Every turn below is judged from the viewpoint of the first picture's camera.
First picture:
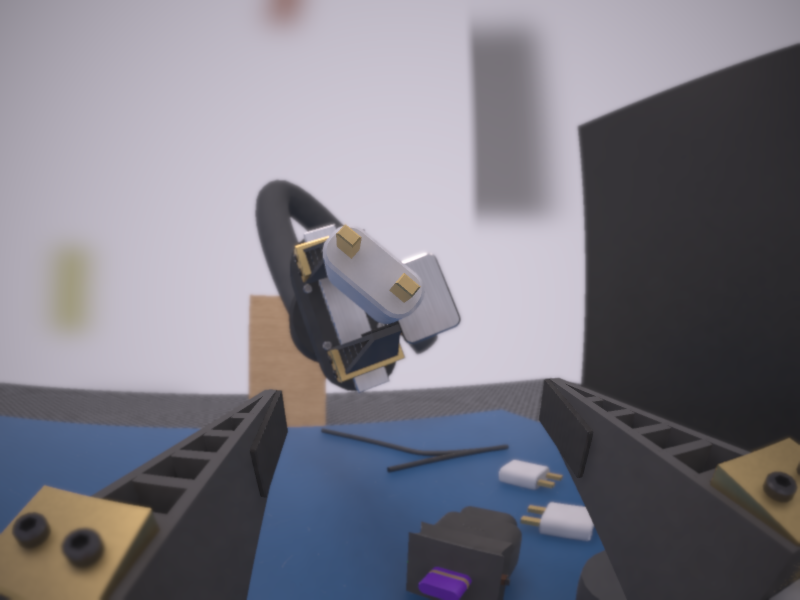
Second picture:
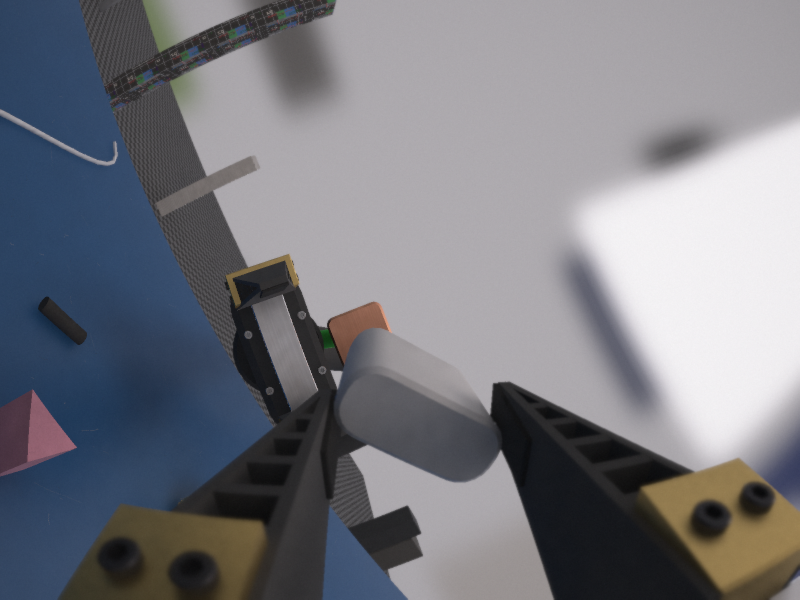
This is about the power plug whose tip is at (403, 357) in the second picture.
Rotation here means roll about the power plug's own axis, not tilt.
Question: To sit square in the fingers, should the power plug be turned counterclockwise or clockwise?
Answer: clockwise

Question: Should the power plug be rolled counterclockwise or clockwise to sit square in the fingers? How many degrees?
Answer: clockwise, 30.7°
